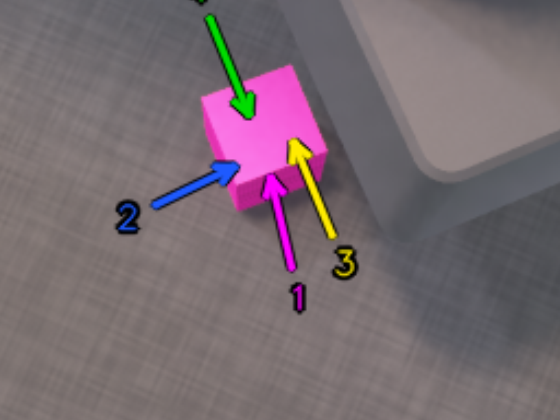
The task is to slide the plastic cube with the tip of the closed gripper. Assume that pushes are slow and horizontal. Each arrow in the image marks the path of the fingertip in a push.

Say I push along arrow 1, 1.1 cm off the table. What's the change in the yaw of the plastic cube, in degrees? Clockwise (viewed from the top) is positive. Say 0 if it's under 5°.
0
